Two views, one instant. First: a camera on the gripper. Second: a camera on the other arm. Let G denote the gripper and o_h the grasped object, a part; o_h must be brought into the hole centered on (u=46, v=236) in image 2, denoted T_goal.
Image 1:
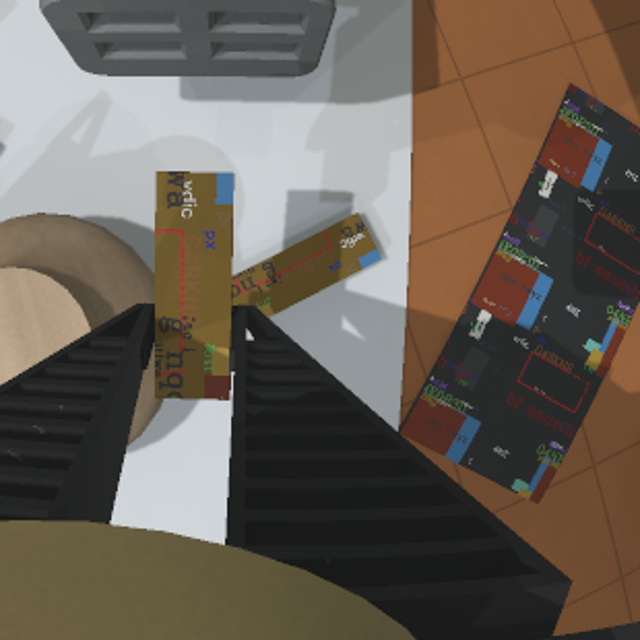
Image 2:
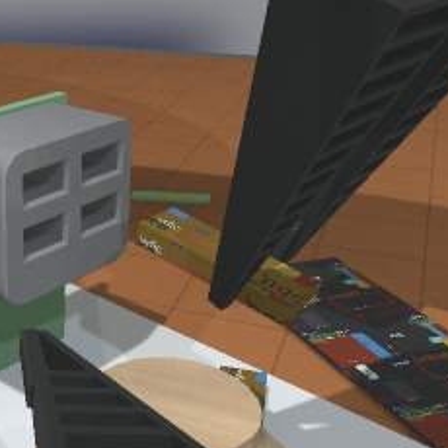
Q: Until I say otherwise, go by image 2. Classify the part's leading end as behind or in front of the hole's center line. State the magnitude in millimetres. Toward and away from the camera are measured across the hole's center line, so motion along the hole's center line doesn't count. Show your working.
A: Image 2: tip at x=153, y=224, hole at x=46, y=236
Image 1: tip at x=195, y=172, hole at x=141, y=50
Let g be the gap along the axis, d the offset away from image 2's camera, and s the offset downward in image 2
s ≈ -13.9 mm
In image 2 it looks 27.4 mm out along the axis: 0.78 g + 0.63 d + 0.02 s = 27.4
In image 1 it looks 12.3 mm across the axis (right is positive): 0.94 d - 0.35 s = 12.3
Solving: g = 29.1 mm, d = 7.9 mm
Answer: behind, 7.9 mm

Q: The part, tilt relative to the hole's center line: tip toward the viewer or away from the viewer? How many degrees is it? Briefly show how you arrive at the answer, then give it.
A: If it were straight, the part would be seen about 57° from end-on
It's seen about 63° from end-on
Its back end leans 63 - 57 = 6° away from the viewer, so its tip points toward the viewer
Answer: toward, 6°

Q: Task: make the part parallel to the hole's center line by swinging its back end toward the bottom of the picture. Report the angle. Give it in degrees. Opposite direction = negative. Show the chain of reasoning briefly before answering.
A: Tip at x=153, y=224
30 mm back along its center line: x=244, y=273
If it were straight, that would be at x=247, y=255
The difference has a component of 17.9 px toward the bottom of the picture
At about 3.81 px/mm, that's 17.9 / 3.81 = 4.7 mm
Its back end leans asin(4.7 / 30) = 9° that way, so its tip points toward the top of the picture
Answer: -9

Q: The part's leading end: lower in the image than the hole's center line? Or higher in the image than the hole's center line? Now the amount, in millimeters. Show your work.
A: Tip at x=153, y=224, hole at x=46, y=236
Gap along the axis ≈ 29.2 mm
Pushed straight in, it lands at x=76, y=199
Its miss has a component of 44.9 px toward the top of the picture
Scale that way ≈ 3.24 px/mm
Offset = 44.9 / 3.24 = 13.9 mm
Answer: higher, 13.9 mm
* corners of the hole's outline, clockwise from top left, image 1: x=99, y=43, x=178, y=43, x=181, y=56, x=106, y=56
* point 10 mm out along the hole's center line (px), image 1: x=138, y=92
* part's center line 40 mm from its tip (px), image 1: x=193, y=363
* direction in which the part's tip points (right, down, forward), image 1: [0.02, -1.00, -0.05]
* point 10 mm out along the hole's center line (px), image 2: x=71, y=246
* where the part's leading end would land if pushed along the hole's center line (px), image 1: x=199, y=37

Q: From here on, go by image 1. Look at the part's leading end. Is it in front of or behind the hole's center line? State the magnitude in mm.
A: in front, 9.7 mm

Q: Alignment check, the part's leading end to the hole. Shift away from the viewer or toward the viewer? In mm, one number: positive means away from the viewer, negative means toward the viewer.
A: 9.7

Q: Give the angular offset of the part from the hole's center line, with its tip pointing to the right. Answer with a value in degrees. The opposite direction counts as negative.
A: -1

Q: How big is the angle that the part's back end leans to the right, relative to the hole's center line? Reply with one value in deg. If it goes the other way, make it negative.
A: 1
